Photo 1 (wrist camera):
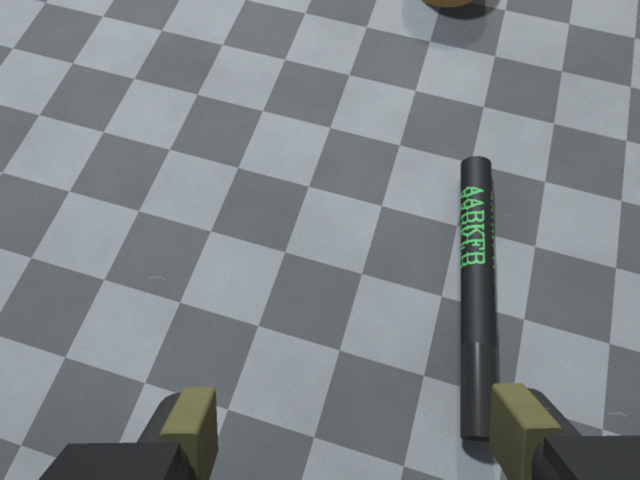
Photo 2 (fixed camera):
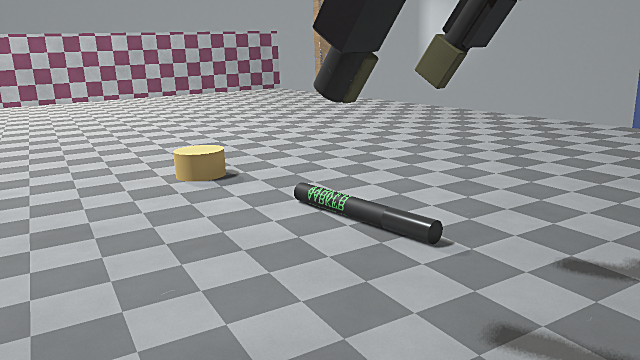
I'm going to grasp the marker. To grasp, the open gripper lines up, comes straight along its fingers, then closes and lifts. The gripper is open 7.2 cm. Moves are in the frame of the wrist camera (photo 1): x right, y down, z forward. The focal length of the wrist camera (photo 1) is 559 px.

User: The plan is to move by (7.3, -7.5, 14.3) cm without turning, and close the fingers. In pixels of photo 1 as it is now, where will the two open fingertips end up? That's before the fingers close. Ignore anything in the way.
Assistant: (409, 186) and (547, 185)

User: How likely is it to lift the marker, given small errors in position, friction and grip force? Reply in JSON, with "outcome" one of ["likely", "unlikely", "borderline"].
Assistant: {"outcome": "likely"}

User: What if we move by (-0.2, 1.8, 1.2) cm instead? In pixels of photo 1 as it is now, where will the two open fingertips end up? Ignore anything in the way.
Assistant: (216, 468) and (468, 464)

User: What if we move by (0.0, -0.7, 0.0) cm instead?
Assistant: (217, 393) and (489, 389)

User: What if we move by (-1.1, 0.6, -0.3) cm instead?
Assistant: (172, 446) and (451, 442)

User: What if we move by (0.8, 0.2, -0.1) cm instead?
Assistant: (248, 429) and (522, 425)

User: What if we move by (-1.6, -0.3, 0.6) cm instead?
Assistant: (162, 401) and (425, 398)

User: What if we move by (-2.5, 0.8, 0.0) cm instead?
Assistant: (124, 451) and (396, 447)

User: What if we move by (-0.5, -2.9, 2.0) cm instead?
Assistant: (213, 300) and (453, 297)

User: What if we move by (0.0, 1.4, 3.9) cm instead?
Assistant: (238, 423) and (454, 420)
